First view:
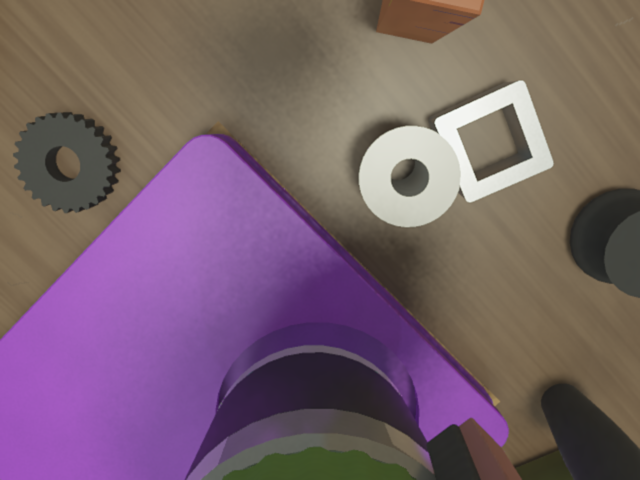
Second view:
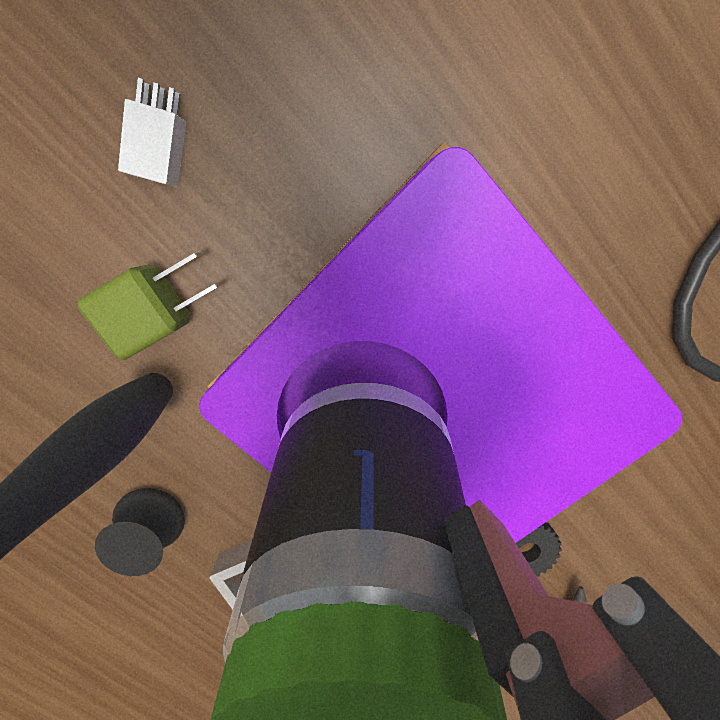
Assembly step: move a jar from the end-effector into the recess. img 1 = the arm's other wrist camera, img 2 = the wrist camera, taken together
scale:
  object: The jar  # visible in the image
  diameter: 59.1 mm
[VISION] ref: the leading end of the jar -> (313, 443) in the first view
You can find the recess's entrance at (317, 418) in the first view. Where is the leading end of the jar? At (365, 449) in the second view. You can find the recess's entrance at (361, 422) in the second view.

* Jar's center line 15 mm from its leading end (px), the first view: (314, 466)
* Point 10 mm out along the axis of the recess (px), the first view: (317, 435)
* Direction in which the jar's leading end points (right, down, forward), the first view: [-0.03, -0.03, 1.00]
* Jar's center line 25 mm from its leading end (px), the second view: (364, 506)
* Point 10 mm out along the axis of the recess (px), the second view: (361, 435)
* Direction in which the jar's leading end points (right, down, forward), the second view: [0.03, -0.51, 0.86]
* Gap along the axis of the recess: 16.7 mm
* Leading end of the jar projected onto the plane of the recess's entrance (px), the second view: (365, 426)
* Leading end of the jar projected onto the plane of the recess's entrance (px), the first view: (313, 413)
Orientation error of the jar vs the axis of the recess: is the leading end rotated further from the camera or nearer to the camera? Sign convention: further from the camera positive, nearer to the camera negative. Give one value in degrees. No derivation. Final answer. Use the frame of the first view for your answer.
11
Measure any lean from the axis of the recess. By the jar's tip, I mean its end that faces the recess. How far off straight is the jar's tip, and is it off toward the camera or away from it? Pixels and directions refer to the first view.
11°, away from the camera
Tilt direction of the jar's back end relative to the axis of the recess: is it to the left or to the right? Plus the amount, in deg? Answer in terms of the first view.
1 deg right
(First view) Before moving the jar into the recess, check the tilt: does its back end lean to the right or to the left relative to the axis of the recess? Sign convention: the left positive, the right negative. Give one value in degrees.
-1
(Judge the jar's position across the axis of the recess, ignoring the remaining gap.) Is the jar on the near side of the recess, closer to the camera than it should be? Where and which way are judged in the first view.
Yes
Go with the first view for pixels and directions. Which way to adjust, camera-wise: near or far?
Far.
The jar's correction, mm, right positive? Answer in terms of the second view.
-1.4 mm
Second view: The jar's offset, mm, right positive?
1.4 mm
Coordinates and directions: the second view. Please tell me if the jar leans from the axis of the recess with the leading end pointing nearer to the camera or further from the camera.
Nearer
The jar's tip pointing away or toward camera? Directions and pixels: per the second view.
toward
